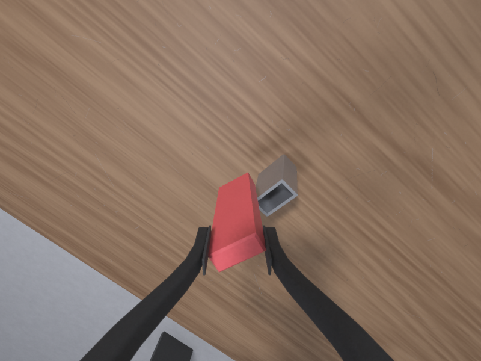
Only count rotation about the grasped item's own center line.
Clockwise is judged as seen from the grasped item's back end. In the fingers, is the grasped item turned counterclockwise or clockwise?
counterclockwise
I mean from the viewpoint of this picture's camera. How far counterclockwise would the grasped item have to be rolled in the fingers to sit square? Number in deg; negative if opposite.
-29
